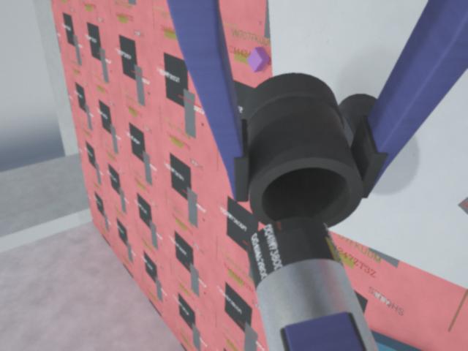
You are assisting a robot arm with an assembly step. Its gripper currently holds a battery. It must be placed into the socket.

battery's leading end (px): (287, 242)
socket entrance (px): (305, 199)
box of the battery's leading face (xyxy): [246, 216, 328, 265]
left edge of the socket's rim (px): (261, 206)
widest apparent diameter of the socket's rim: 90 px
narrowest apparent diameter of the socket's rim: 58 px
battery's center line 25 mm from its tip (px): (306, 302)
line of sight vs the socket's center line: 49°
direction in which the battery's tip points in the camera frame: [-0.17, -0.71, 0.68]

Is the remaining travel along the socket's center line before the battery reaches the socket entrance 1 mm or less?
no
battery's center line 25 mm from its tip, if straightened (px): (296, 302)
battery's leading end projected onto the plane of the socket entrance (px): (284, 216)

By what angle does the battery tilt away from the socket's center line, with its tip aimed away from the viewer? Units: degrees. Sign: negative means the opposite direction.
-4

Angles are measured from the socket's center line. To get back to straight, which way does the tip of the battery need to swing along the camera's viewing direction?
Away from the camera

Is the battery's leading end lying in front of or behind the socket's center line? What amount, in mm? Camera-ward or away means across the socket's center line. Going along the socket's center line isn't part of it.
behind, 8.1 mm

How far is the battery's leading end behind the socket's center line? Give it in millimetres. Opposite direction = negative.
8.1
